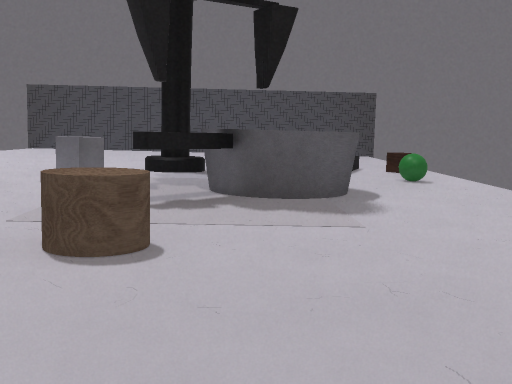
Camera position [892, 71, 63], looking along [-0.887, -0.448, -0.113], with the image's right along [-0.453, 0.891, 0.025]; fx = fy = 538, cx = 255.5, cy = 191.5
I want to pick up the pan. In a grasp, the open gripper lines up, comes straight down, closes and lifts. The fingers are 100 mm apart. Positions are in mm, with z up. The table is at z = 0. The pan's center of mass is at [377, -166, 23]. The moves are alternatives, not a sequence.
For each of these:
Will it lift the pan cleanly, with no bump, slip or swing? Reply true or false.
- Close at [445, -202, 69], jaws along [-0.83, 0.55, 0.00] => false
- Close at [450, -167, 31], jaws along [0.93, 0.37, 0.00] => false
